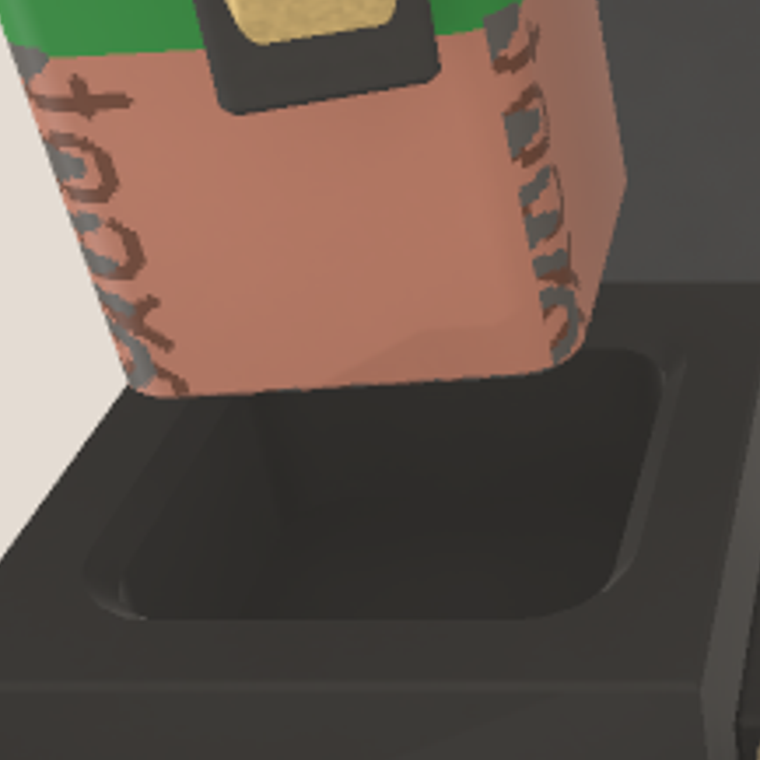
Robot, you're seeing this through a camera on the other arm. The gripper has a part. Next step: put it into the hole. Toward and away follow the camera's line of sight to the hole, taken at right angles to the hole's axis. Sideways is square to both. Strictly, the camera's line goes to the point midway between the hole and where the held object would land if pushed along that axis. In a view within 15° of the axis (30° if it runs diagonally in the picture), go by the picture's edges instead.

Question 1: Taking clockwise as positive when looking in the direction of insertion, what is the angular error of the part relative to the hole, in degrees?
-3°
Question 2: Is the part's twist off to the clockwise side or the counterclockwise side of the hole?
counterclockwise
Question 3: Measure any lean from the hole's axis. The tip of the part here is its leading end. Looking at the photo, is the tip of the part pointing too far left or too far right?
It's pointing too far right.
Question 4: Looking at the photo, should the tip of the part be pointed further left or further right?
It should be pointed further left.
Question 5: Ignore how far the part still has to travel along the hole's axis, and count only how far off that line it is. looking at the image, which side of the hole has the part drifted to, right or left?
right
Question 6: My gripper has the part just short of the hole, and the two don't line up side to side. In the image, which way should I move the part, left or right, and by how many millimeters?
Left, 1 mm
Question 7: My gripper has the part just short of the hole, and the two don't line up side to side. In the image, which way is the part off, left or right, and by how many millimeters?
Right, 1 mm
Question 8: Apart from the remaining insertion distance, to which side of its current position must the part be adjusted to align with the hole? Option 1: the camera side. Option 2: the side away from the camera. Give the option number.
1
